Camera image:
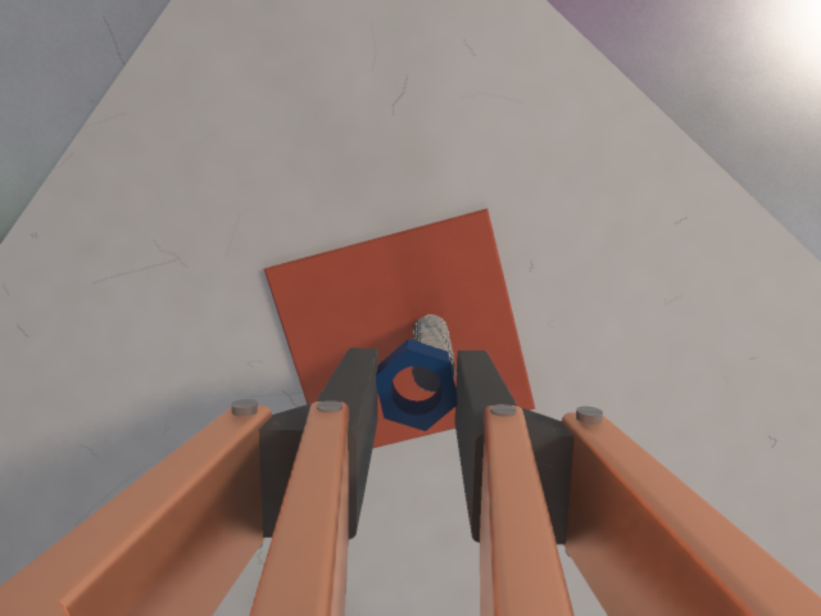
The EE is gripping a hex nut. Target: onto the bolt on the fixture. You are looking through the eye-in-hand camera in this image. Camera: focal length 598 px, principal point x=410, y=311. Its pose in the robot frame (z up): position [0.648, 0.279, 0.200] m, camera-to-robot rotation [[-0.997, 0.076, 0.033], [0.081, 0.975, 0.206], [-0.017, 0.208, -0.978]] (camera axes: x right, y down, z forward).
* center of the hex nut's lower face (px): x=416, y=377
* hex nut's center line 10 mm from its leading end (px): x=416, y=390
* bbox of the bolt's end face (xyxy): [412, 351, 455, 392]
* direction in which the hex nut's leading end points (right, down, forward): [0.02, -0.21, 0.98]
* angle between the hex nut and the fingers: 0 deg
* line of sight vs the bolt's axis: 18 deg
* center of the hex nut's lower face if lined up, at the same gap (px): x=433, y=372
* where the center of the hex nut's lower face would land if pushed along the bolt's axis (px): x=416, y=377
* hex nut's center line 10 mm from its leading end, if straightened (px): x=416, y=390

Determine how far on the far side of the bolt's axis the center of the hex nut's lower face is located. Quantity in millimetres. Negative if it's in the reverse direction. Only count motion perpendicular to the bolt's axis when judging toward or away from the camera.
1.5

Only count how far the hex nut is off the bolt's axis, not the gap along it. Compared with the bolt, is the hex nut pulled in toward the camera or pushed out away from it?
Pushed out

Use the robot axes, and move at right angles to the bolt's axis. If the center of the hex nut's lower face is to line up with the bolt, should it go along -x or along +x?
-x

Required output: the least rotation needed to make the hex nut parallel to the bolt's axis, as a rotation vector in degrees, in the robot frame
[0, 0, 0]

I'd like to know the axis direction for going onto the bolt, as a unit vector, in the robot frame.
[0.00, 0.00, -1.00]

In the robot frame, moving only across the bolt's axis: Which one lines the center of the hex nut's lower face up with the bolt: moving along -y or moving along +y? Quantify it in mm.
-y, 1.2 mm
